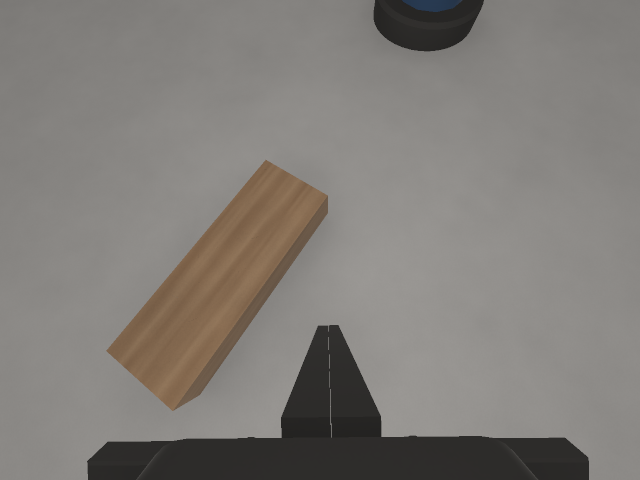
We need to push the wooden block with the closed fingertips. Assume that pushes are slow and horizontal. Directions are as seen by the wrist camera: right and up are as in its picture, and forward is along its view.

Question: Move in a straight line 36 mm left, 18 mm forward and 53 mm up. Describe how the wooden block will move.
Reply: It slides, and turns counterclockwise by about 20° (seen from above).
